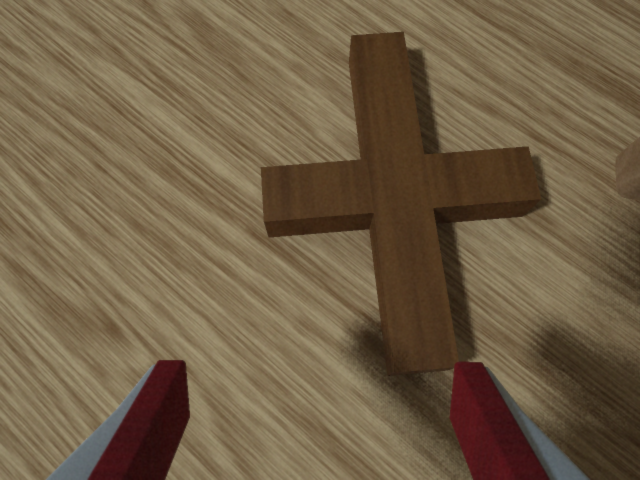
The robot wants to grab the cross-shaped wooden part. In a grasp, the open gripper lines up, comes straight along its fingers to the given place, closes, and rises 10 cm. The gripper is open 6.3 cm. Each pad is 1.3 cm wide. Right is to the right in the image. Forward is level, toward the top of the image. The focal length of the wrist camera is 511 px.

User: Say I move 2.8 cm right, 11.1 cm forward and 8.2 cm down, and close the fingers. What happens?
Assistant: A finger hits the cross-shaped wooden part on the way in.

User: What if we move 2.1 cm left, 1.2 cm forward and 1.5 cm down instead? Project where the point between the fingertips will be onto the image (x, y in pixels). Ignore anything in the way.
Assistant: (245, 345)

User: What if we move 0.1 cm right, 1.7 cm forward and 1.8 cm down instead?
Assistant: (322, 328)

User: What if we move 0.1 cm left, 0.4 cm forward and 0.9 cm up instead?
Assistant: (317, 371)

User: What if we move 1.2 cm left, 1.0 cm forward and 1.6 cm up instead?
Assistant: (265, 341)

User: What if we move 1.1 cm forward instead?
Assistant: (319, 344)

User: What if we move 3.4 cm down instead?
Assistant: (319, 393)

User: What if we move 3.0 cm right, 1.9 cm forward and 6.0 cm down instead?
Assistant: (402, 339)
